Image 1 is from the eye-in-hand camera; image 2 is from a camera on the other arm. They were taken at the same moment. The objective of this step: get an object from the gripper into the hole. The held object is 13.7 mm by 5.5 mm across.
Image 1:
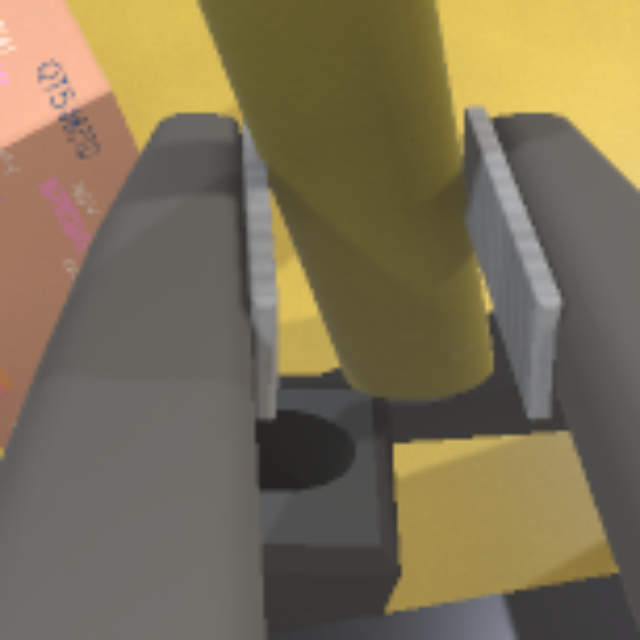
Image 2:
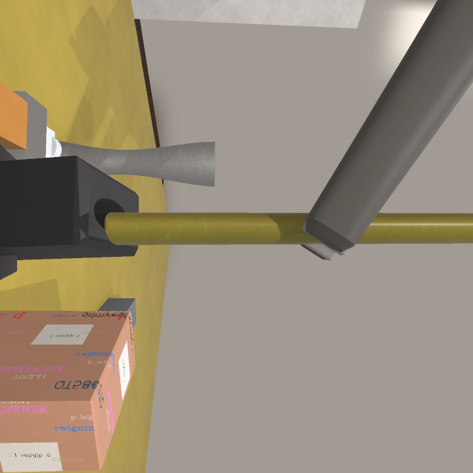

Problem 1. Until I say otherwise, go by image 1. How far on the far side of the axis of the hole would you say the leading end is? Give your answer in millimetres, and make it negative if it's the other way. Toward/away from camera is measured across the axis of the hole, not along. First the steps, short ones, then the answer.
Image 1: leading end at (418, 368), hole at (272, 449)
Image 2: leading end at (115, 229), hole at (112, 216)
Let g be the gap along the axis, d the offset away from image 1's camera, and s the offset to the right in image 1
s ≈ 11.1 mm
In image 1 it looks 8.8 mm out along the axis: 0.27 g + 0.95 d - 0.14 s = 8.8
In image 2 it looks 0.4 mm out along the axis: 0.9 g - 0.21 d - 0.39 s = 0.4
Solving: g = 7.3 mm, d = 8.8 mm
Answer: 8.8
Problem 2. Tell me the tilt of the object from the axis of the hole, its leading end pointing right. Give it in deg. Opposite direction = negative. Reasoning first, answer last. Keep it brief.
Leading end at (418, 368)
50 mm back along its center line: (347, 110)
If it were straight, that would be at (507, 110)
The difference has a component of 155.8 px left
At about 15.63 px/mm, that's 155.8 / 15.63 = 10.0 mm
Its back end leans asin(10.0 / 50) = 12° that way, so its leading end points right
Answer: 12
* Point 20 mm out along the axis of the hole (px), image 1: (282, 379)
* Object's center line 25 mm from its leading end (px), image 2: (254, 229)
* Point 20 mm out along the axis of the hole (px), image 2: (201, 212)
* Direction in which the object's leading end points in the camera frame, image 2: [-1.00, 0.00, -0.08]
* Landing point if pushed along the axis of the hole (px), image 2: (77, 230)
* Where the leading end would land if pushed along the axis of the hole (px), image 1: (409, 393)
